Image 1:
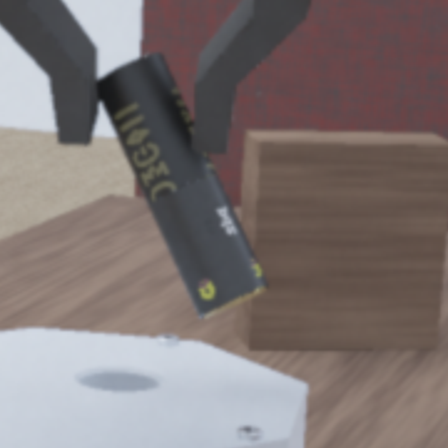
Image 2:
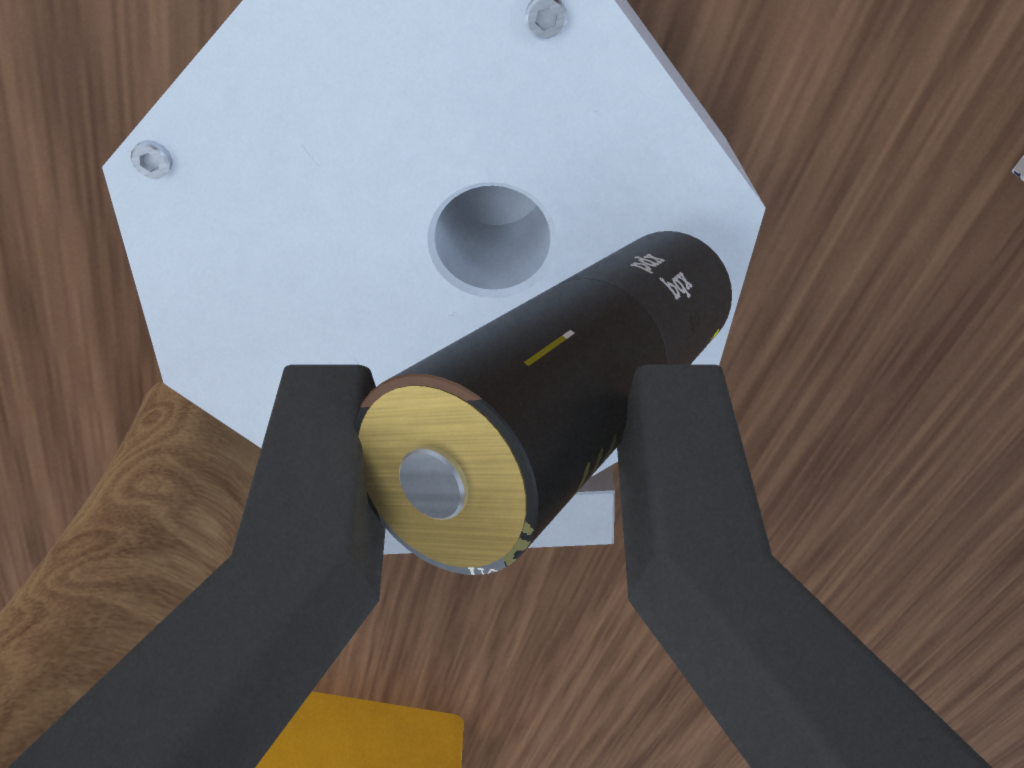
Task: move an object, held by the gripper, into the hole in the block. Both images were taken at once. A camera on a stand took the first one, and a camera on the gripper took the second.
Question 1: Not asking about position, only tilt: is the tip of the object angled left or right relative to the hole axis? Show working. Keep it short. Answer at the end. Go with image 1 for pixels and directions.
Tip at [234, 303]
50 mm back along its center line: [158, 136]
If it were straight, that would be at [244, 118]
The difference has a component of 85.3 px left
At about 3.74 px/mm, that's 85.3 / 3.74 = 22.8 mm
Its back end leans asin(22.8 / 50) = 27° that way, so its tip points right
Answer: Right
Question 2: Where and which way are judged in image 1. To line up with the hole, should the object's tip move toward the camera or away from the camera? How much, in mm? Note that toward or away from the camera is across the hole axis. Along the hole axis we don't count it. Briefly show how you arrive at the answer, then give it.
Image 1: tip at [234, 303], hole at [119, 378]
Image 2: tip at [669, 292], hole at [492, 243]
Let g be the gap along the axis, d the offset away from image 1's camera, and s the offset to the right in image 1
s ≈ 30.6 mm
In image 1 it looks 21.7 mm out along the axis: 0.96 g + 0.27 d - 0.01 s = 21.7
In image 2 it looks 6.7 mm out along the axis: 0.48 g - 0.87 d - 0.12 s = 6.7
Solving: g = 22.7 mm, d = 0.6 mm
Answer: Toward, 0.6 mm
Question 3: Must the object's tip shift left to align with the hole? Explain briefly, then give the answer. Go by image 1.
Tip at [234, 303], hole at [119, 378]
Gap along the axis ≈ 22.7 mm
Pushed straight in, it lands at [230, 383]
Its miss has a component of 111.0 px right
Scale that way ≈ 3.63 px/mm
Offset = 111.0 / 3.63 = 30.6 mm
Answer: Yes
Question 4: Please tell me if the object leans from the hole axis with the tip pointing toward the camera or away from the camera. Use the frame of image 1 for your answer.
Toward
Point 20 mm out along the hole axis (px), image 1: [122, 308]
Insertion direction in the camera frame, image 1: [-0.05, 0.95, 0.30]
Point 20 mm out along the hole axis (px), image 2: [489, 299]
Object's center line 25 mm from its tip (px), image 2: [614, 337]
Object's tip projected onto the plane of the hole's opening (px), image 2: [650, 229]
